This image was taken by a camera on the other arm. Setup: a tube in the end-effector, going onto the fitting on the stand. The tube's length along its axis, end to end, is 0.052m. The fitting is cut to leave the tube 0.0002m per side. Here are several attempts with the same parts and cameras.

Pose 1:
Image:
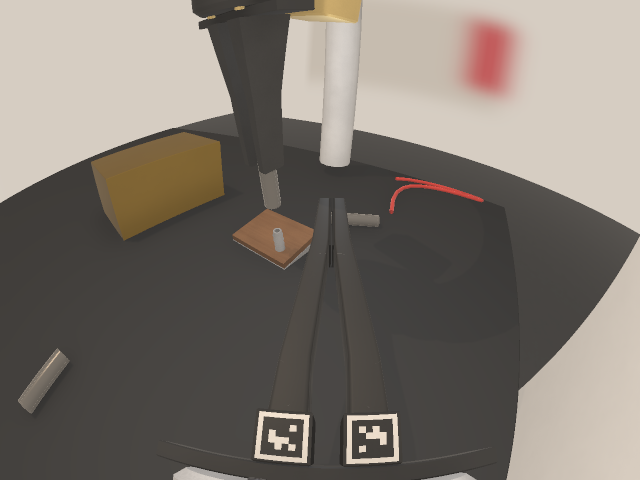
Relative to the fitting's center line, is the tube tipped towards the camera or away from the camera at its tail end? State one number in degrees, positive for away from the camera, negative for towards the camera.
0.0
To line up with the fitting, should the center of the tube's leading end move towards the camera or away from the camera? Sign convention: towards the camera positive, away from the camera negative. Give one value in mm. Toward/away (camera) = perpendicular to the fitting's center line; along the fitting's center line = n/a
0
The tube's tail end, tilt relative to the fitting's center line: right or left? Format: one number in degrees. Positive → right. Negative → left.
0.0
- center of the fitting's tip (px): [277, 230]
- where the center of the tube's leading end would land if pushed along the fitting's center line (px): [277, 230]
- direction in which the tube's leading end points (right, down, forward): [0.03, 0.74, 0.68]

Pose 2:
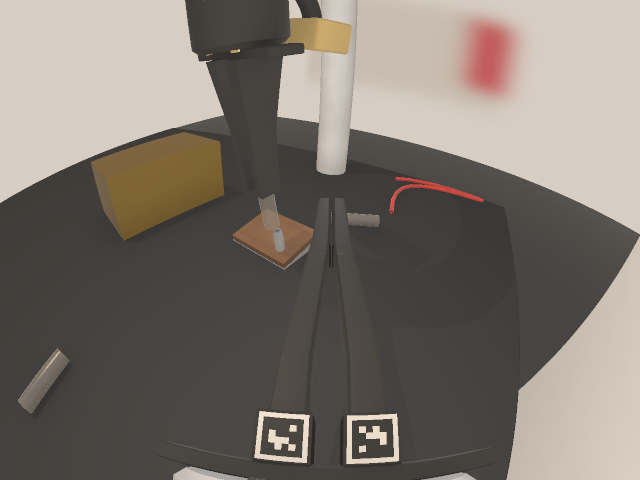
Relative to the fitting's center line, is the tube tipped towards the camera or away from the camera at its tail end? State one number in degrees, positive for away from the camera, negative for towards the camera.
5.4
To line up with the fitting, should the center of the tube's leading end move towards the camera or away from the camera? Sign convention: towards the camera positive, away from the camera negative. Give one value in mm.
3
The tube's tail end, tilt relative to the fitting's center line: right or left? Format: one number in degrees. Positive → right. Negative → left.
-1.7
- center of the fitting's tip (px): [277, 230]
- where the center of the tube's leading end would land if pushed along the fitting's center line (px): [272, 228]
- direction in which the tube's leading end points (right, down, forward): [0.08, 0.79, 0.61]

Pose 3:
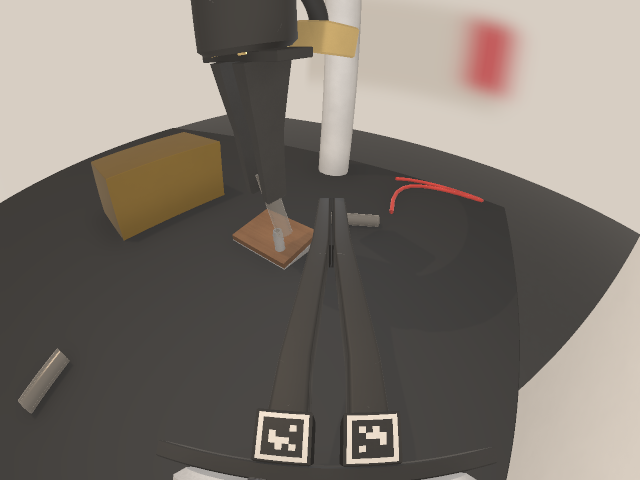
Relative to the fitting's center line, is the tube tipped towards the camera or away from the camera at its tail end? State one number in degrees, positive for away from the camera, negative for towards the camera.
17.5
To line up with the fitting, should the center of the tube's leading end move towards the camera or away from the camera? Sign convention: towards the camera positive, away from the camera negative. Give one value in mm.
-9
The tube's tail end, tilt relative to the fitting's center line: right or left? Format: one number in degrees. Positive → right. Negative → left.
-10.3
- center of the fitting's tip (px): [277, 230]
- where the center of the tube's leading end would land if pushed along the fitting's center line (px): [285, 236]
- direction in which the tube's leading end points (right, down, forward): [0.26, 0.86, 0.44]

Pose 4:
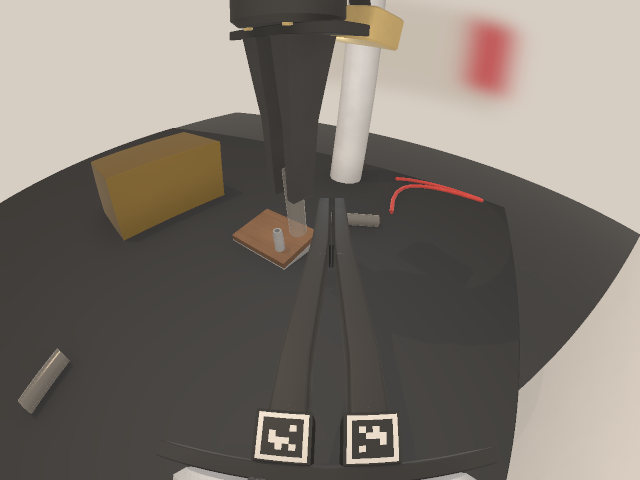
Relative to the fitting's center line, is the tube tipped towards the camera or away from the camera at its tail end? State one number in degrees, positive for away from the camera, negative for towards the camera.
-0.2
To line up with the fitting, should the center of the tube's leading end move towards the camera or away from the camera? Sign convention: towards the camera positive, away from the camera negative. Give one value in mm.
-21
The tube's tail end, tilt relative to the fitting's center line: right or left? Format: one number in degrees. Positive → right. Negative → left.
-0.4
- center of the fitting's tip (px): [277, 230]
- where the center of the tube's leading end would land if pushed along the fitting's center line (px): [299, 245]
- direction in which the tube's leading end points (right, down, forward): [0.03, 0.73, 0.68]

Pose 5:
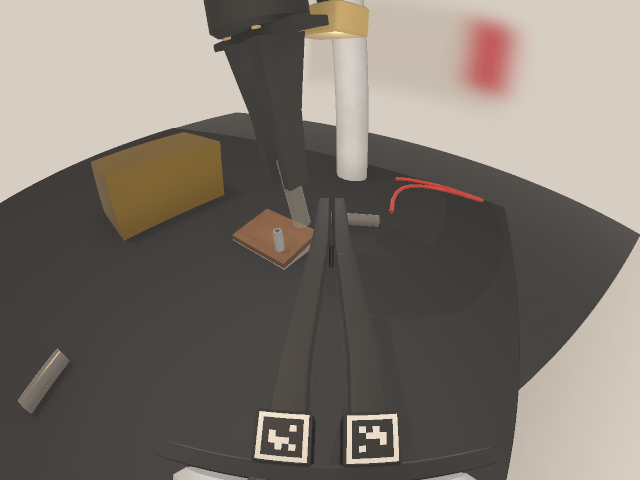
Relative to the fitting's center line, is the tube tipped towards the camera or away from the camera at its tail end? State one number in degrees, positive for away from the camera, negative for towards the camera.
11.2
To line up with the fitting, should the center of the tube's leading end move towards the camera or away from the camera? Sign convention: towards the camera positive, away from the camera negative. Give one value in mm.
-14
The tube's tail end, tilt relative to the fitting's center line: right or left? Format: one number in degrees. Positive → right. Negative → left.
-8.2
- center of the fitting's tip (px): [277, 230]
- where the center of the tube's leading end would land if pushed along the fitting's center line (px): [303, 238]
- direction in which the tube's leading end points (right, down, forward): [0.20, 0.82, 0.53]

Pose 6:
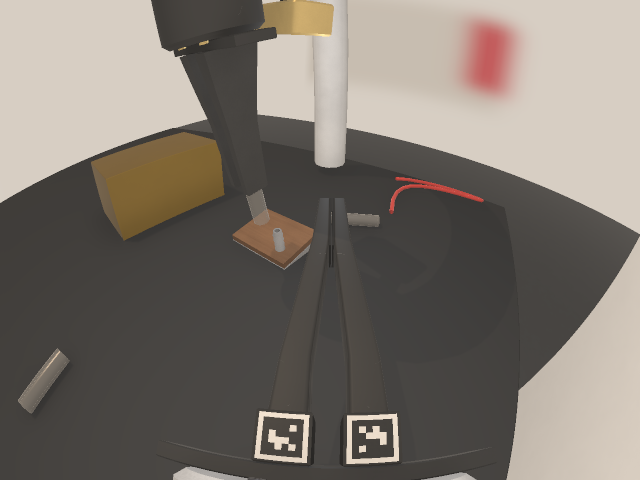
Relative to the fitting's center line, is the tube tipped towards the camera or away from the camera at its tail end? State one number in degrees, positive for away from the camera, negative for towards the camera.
-1.8
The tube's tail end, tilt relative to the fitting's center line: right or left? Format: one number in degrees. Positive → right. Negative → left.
-3.6
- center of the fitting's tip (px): [277, 230]
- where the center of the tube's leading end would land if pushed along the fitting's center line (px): [264, 231]
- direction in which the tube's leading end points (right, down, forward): [0.08, 0.70, 0.71]

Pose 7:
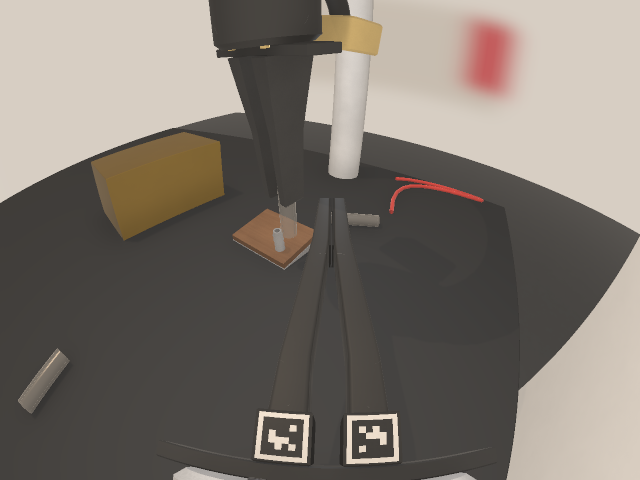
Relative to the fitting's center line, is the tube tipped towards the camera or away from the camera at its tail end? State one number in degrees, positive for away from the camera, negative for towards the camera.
2.0
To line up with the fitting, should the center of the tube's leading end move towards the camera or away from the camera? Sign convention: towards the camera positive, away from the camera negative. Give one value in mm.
-10
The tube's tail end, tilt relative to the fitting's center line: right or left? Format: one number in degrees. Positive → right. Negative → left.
2.8
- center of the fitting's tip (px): [277, 230]
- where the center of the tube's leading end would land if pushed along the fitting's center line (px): [289, 236]
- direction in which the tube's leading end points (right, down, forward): [-0.01, 0.77, 0.64]

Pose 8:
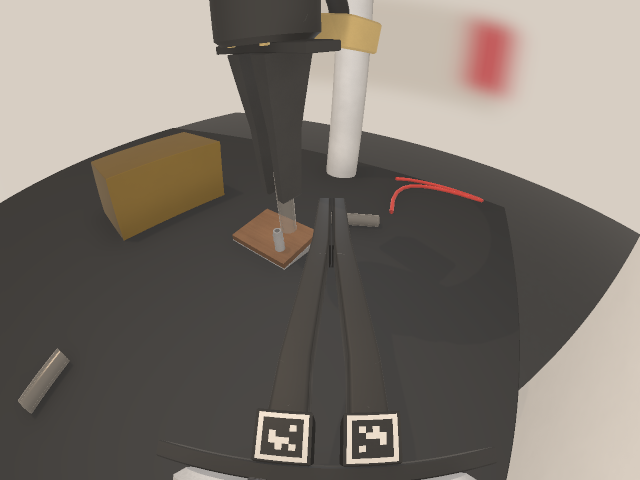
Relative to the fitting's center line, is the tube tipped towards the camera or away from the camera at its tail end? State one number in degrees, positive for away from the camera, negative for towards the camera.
-0.5
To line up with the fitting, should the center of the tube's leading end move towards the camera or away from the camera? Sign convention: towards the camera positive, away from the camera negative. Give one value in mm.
-6
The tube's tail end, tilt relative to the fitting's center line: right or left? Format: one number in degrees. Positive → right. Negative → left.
0.5
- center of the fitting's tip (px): [277, 230]
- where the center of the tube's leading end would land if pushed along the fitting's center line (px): [289, 233]
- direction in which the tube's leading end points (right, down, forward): [0.02, 0.73, 0.68]
